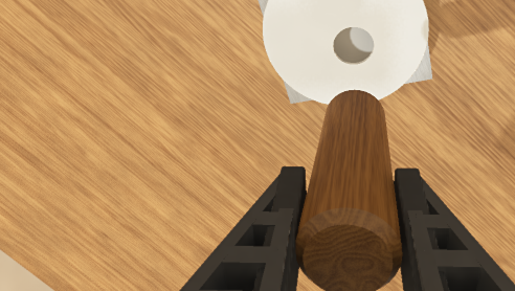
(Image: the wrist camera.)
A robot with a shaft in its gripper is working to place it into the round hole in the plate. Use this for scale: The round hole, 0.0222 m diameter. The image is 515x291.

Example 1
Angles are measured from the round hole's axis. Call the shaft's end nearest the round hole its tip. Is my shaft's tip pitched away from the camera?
Yes.
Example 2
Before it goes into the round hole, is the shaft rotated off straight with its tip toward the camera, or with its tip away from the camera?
It's rotated with its tip away from the camera.
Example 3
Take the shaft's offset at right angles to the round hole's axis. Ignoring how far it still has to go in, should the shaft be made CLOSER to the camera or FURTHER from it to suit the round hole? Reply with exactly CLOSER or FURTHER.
FURTHER
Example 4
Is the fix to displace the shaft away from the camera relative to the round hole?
Yes
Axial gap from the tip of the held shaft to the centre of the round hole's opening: 67.5 mm
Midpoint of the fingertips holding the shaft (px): (349, 186)
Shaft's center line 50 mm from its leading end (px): (349, 219)
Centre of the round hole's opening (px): (353, 46)
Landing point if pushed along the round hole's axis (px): (352, 41)
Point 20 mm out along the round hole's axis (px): (354, 62)
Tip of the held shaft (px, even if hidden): (355, 114)
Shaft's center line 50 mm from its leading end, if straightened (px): (360, 243)
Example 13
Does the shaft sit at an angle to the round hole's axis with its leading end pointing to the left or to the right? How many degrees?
Right, 2°
